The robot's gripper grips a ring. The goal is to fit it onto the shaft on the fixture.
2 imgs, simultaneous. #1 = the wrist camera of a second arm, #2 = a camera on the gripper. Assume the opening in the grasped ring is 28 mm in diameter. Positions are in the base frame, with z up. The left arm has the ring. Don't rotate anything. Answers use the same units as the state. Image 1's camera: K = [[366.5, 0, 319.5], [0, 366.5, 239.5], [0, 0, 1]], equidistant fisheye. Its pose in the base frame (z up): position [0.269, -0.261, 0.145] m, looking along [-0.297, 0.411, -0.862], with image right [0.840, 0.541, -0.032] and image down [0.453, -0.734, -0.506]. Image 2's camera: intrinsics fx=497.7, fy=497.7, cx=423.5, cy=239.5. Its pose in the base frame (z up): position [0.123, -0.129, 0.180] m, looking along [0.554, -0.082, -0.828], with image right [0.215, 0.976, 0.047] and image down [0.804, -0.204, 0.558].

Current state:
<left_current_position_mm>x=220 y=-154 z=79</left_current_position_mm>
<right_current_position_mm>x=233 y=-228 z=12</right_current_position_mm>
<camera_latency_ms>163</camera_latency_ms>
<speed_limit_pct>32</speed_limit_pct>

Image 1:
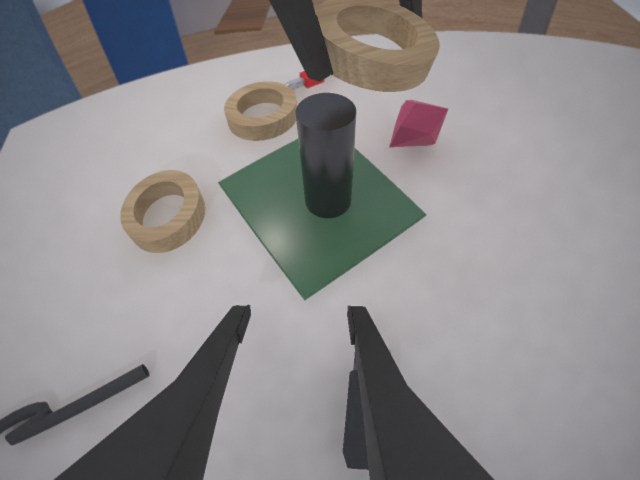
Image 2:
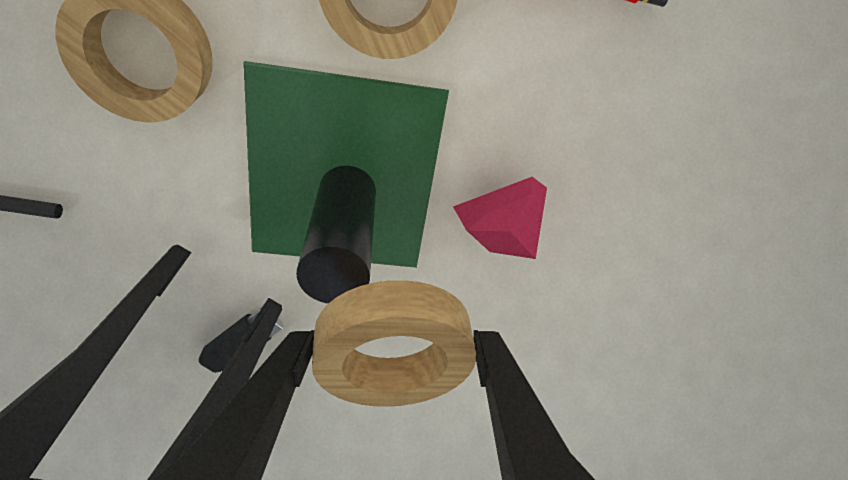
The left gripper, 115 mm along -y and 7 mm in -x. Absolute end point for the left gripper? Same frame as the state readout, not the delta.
x=213 y=-269 z=79
